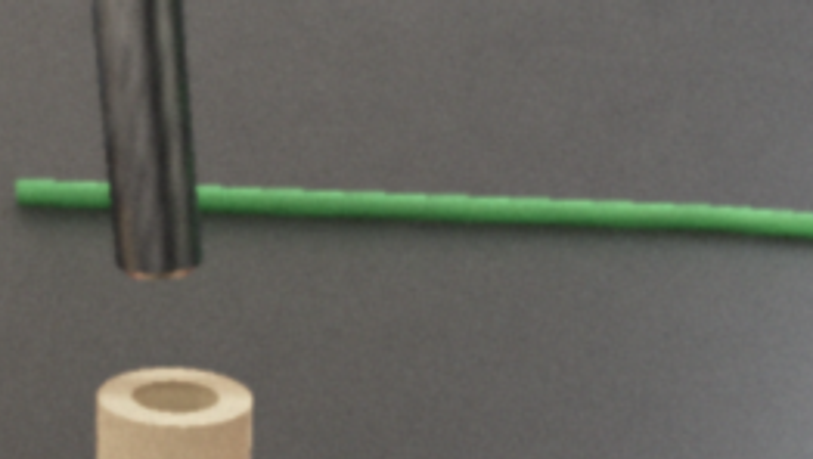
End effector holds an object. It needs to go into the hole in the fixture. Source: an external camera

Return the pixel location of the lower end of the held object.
[160, 269]
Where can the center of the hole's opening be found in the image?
[175, 396]
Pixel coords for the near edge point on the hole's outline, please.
[175, 413]
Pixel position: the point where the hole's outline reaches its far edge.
[175, 380]
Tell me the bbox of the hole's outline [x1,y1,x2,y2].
[130, 380, 220, 413]
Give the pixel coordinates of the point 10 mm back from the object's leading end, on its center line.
[148, 136]
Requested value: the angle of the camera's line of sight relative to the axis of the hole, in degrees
68°
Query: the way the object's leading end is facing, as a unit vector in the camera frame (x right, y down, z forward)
[0.02, 0.89, 0.45]
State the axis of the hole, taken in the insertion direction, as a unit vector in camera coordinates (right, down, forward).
[-0.08, 0.87, 0.48]
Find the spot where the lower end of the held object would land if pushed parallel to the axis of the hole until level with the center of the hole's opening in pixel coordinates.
[158, 399]
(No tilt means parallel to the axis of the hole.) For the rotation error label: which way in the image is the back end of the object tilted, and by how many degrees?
Left, 5°
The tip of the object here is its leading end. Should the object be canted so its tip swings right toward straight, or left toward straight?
Left
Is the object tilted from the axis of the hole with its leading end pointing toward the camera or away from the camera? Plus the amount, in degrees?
Toward, 3°
